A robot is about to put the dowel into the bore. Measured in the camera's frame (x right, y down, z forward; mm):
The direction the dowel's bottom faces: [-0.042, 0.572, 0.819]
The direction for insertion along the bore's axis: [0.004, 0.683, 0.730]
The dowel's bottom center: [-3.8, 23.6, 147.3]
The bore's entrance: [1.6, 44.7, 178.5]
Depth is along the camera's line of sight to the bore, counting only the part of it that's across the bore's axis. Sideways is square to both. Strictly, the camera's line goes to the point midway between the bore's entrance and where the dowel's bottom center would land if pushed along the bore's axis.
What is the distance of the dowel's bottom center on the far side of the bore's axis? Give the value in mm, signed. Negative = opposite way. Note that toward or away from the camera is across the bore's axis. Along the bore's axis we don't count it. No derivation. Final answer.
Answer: -5.8
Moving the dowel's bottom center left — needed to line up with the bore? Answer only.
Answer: No
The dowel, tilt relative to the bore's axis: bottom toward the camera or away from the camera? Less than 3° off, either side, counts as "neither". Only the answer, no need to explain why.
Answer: Away
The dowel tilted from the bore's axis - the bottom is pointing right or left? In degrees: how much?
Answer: Left, 2°
